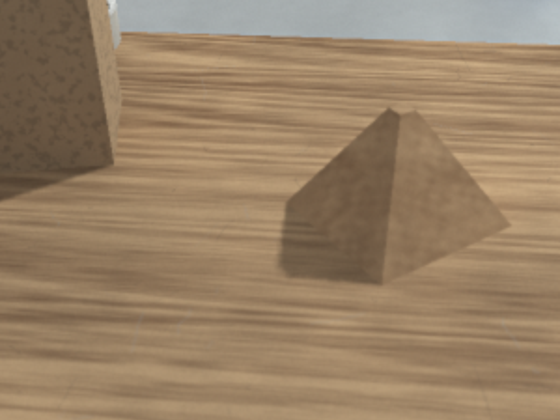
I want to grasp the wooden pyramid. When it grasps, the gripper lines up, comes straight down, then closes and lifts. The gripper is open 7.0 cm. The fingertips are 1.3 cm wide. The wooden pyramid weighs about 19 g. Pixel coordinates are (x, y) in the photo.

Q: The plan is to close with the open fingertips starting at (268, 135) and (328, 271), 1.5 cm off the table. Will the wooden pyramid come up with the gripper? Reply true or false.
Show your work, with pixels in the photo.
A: Way in: clear.
Between the pads: nothing. They close 0.7 cm to the side of it.
Answer: false
